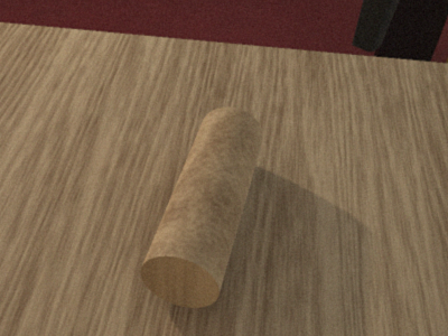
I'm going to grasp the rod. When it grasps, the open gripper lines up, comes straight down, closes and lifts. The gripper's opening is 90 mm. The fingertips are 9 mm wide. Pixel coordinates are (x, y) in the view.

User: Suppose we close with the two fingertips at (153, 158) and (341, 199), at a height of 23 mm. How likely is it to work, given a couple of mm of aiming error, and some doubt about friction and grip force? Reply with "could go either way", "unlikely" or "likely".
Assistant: could go either way
